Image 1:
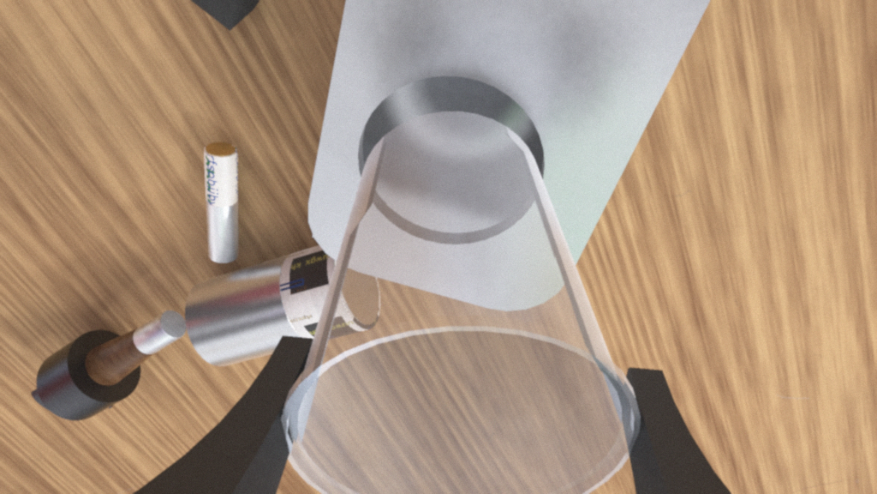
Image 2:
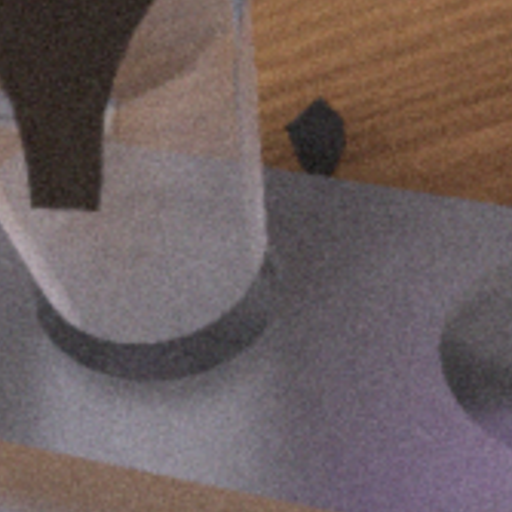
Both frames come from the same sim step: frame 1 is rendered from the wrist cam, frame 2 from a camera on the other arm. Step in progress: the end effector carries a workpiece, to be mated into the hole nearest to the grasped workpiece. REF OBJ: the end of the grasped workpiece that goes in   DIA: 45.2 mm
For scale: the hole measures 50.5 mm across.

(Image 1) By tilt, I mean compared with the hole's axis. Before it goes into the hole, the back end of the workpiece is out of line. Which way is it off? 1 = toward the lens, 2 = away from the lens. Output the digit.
2
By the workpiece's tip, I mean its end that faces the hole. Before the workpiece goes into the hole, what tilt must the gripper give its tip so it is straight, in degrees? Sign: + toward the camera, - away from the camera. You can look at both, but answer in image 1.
-6°
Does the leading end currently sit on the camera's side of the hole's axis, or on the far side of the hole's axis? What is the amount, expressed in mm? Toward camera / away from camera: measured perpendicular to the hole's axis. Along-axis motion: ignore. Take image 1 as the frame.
0.2 mm to the far side
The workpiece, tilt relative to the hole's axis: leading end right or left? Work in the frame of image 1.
Left
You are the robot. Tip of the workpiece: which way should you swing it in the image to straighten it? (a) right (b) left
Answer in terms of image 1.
a
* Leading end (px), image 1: [450, 190]
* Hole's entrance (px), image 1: [450, 167]
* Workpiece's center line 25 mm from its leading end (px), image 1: [452, 256]
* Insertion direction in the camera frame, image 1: [0.09, -0.56, 0.83]
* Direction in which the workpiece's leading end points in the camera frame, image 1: [-0.02, -0.65, 0.76]
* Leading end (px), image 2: [150, 244]
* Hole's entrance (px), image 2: [156, 279]
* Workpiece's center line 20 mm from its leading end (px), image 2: [130, 181]
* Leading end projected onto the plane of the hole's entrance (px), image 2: [154, 283]
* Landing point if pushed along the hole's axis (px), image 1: [454, 168]
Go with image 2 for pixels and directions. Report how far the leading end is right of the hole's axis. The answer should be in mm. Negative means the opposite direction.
-0.5
